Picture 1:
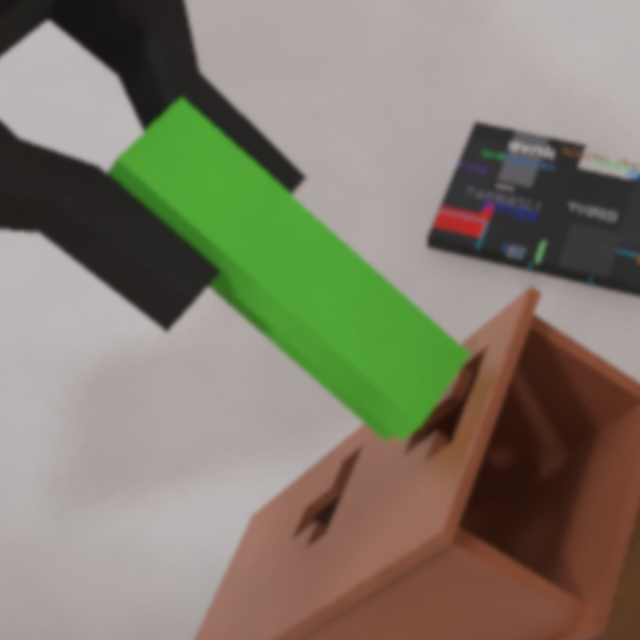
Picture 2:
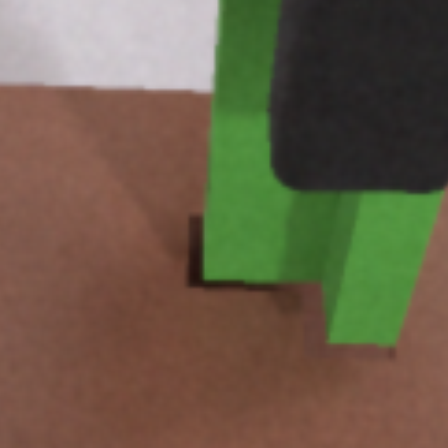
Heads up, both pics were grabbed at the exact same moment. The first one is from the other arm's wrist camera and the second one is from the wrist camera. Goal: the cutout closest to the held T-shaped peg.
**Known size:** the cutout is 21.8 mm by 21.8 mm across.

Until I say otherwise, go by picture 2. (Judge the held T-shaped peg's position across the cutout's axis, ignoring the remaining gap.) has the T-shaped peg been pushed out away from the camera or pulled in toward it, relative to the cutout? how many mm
pulled in toward the camera, 1.6 mm
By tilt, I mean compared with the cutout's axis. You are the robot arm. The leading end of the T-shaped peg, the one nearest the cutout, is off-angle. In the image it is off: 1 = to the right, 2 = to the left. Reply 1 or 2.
1
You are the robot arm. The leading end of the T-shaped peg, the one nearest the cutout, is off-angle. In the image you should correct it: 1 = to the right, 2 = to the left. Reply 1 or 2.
2
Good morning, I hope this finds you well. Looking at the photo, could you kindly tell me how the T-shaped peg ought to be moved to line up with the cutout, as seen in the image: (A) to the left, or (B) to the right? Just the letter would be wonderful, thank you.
A
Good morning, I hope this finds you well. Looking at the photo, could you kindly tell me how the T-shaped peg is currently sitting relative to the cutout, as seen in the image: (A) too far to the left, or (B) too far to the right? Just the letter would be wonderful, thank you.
B
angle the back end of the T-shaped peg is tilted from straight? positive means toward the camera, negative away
-11°
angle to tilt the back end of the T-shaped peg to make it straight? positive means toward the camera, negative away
+11°
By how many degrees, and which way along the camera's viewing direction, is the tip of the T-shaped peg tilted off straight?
11° toward the camera
